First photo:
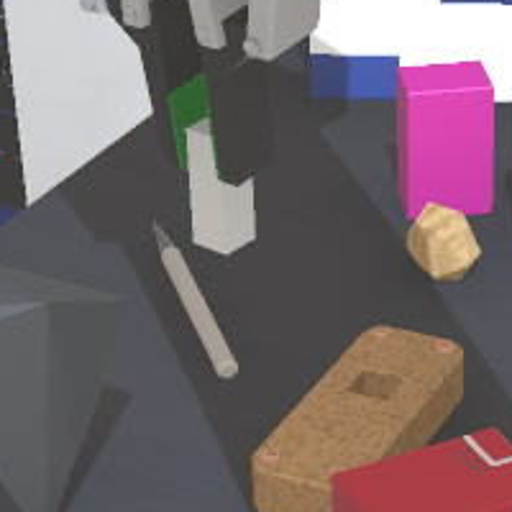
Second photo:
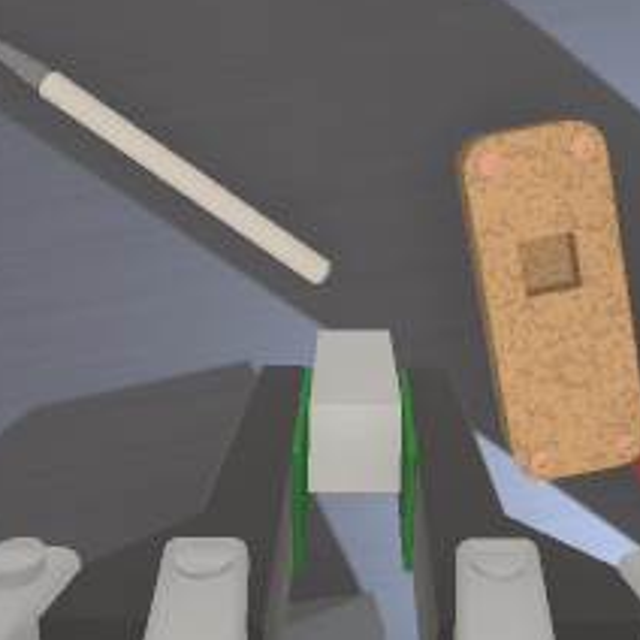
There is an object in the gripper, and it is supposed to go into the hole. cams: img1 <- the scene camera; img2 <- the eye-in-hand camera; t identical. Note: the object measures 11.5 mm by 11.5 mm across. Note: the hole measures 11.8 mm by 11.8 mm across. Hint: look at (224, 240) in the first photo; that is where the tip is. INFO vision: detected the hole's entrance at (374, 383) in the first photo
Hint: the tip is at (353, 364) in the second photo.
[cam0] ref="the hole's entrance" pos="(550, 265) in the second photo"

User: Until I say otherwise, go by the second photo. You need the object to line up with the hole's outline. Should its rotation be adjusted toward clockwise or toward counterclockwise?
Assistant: It should be adjusted toward counterclockwise.
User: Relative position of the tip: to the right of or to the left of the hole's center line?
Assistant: left
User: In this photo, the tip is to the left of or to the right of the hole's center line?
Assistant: left
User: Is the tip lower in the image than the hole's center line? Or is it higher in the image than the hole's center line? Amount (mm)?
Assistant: 9.3 mm lower
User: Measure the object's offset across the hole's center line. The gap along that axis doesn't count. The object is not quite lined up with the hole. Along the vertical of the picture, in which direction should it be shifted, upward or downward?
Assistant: Upward
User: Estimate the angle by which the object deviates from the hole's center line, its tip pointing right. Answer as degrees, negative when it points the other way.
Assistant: 0.0
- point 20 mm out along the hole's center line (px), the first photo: (373, 318)
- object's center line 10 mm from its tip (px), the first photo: (222, 206)
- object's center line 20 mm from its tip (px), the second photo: (354, 409)
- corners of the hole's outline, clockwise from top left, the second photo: (518, 243), (574, 232), (582, 287), (527, 298)
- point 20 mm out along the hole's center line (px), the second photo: (578, 287)
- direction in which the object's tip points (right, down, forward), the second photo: [-0.04, -0.16, 0.99]
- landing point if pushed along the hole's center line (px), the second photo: (352, 311)
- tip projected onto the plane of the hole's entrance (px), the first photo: (231, 352)
